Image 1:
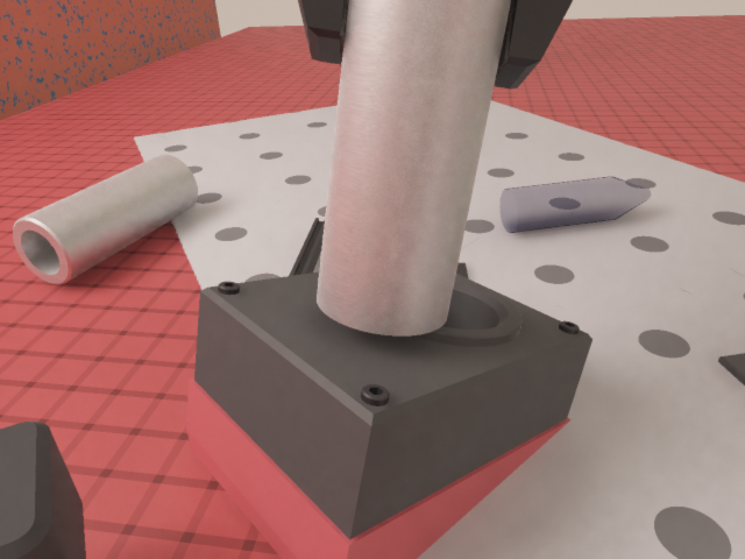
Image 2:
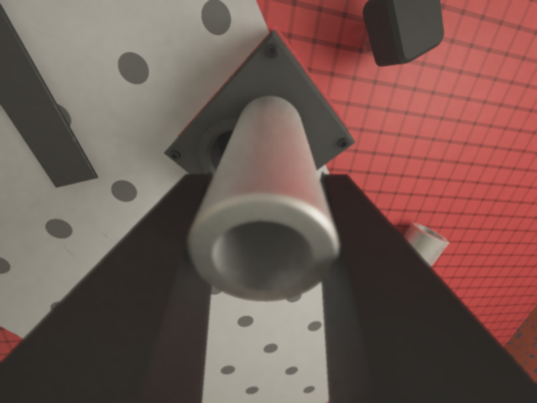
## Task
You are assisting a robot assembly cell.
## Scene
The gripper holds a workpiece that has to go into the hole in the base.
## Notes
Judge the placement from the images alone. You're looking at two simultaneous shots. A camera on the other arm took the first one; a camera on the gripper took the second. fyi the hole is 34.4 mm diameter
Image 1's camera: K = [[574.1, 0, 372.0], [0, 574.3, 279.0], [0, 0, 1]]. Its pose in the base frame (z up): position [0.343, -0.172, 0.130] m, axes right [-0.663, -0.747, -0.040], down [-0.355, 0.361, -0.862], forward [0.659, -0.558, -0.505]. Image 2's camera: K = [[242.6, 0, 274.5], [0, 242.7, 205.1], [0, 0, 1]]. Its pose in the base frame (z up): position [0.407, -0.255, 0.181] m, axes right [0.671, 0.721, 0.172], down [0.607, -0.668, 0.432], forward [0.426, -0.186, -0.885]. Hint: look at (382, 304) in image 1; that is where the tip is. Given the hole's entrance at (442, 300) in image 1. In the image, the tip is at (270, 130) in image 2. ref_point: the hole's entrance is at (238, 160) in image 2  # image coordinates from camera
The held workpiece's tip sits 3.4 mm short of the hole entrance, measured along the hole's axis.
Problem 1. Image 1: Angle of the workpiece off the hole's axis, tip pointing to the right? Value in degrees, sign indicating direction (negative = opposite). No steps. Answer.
1

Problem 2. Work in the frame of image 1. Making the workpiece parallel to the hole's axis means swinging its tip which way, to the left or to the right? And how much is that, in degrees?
left, 1°

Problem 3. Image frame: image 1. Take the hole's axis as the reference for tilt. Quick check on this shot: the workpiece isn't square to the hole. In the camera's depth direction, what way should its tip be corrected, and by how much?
Toward the camera, 2°

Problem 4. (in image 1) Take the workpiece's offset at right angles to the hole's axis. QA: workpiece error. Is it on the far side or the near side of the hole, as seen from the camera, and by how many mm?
Near side, 21.5 mm

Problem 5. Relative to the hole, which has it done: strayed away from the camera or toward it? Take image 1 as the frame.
toward
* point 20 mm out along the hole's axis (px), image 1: (456, 234)
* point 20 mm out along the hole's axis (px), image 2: (233, 177)
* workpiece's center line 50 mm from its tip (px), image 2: (267, 175)
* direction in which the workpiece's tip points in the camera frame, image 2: [0.00, -0.57, 0.82]
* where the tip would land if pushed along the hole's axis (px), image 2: (270, 128)
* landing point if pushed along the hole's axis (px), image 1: (379, 317)

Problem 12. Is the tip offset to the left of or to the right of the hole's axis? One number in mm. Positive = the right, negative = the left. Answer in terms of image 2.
12.7

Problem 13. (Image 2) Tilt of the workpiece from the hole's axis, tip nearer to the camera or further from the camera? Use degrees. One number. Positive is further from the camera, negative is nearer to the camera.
2

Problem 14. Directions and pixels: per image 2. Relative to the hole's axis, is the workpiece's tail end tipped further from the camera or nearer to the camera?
nearer
